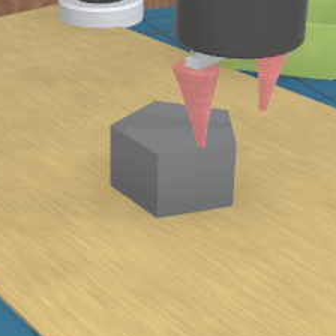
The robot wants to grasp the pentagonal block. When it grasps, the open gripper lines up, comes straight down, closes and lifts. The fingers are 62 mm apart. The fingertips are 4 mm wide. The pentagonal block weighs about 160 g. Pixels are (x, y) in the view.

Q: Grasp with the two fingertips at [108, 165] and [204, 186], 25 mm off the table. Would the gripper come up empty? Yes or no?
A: Yes
